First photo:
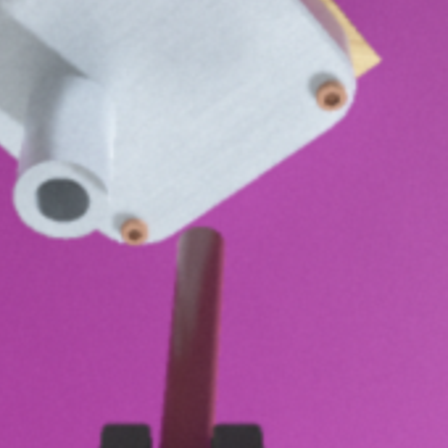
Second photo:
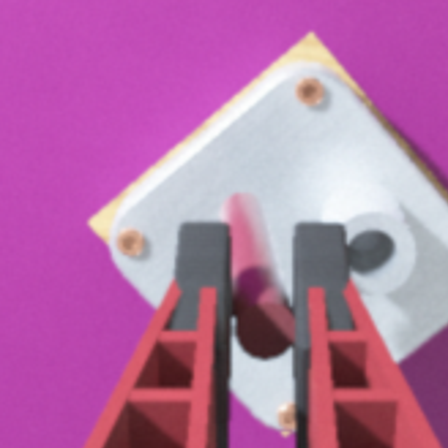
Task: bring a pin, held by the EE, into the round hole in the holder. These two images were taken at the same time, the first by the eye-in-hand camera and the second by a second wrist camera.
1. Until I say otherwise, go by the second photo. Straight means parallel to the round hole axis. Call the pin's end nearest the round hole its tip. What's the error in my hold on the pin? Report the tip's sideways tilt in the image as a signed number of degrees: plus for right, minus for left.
-3.5°

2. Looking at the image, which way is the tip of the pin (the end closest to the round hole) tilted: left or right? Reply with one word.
left

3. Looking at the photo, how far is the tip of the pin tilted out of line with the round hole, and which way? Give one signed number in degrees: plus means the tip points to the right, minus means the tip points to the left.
-3.5°

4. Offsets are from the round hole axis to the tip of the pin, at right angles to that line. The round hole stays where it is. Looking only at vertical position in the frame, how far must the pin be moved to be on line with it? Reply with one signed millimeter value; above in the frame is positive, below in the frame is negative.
-7 mm

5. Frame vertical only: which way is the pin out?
Toward the top

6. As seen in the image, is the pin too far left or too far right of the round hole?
Too far left

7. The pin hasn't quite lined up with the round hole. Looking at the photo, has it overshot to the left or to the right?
It has overshot to the left.

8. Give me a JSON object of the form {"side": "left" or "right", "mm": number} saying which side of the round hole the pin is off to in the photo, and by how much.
{"side": "left", "mm": 21}
